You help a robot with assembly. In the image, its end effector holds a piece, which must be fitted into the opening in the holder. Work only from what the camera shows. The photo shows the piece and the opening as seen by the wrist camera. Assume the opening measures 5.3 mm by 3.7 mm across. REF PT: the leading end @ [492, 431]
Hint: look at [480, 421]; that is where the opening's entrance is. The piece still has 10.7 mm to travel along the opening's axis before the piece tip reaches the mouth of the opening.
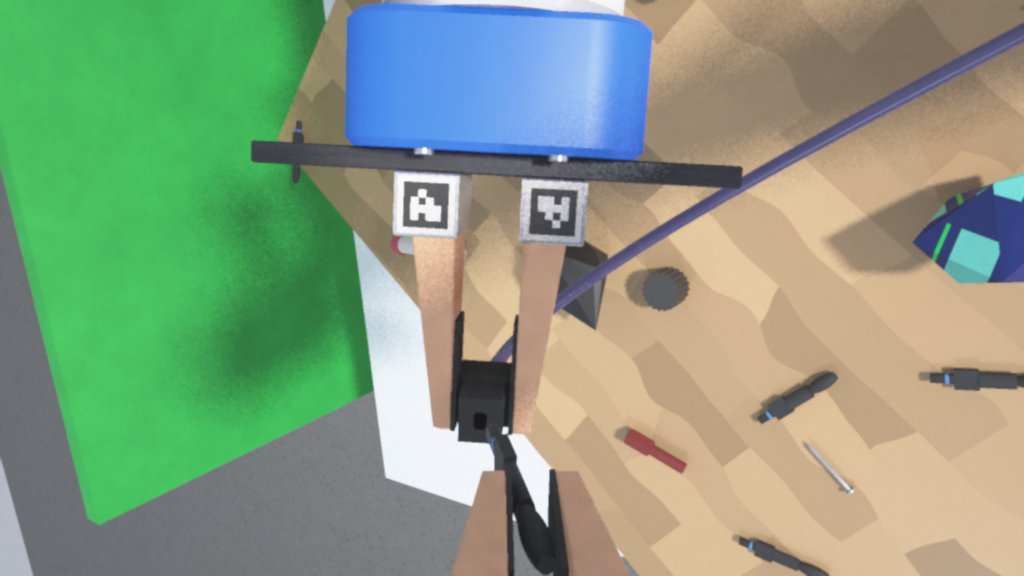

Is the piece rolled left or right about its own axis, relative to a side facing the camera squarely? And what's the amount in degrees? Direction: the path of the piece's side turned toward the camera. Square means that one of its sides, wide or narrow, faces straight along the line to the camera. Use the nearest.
right, 20 degrees

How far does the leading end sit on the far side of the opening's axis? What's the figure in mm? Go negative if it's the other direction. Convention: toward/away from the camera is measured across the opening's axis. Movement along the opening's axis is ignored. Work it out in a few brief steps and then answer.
Leading end at [492, 431], opening at [480, 421]
Gap along the axis ≈ 10.7 mm
Pushed straight in, it lands at [495, 412]
Its miss has a component of 11.6 px toward the camera
Scale that way ≈ 3.21 px/mm
Offset = 11.6 / 3.21 = 3.6 mm
=> -3.6

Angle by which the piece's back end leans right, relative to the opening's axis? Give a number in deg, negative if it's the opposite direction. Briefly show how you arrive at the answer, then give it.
Leading end at [492, 431]
50 mm back along its center line: [543, 557]
If it were straight, that would be at [472, 557]
The difference has a component of 71.2 px right
At about 5.04 px/mm, that's 71.2 / 5.04 = 14.1 mm
Its back end leans asin(14.1 / 50) = 16° that way, so its leading end points left
=> 16

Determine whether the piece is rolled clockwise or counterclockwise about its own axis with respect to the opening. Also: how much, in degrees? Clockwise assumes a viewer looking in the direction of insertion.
counterclockwise, 2 degrees

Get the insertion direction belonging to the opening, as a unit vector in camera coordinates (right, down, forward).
[0.05, -0.31, 0.95]

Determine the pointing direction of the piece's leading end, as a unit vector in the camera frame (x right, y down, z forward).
[-0.23, -0.32, 0.92]

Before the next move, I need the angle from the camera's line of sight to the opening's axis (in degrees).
29 degrees
